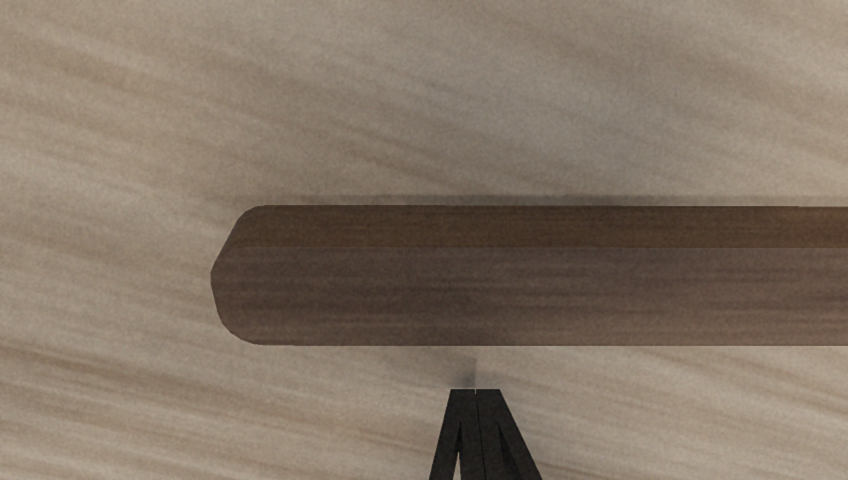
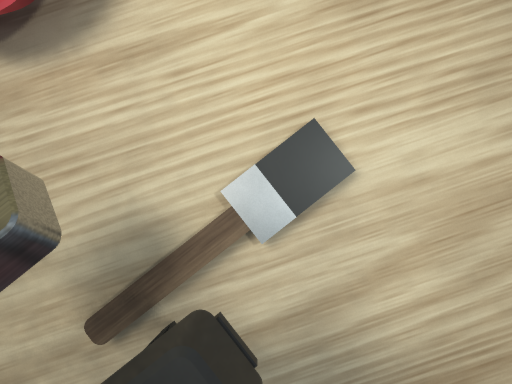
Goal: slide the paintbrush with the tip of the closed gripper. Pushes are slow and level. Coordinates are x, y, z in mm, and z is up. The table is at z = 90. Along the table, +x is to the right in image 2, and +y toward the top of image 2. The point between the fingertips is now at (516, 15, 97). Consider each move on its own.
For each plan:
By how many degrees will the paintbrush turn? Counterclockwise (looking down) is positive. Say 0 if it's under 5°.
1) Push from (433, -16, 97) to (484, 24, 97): 0
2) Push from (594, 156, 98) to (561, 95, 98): -8
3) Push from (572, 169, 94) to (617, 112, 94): -19
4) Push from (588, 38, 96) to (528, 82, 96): -19
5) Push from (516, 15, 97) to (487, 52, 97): -17
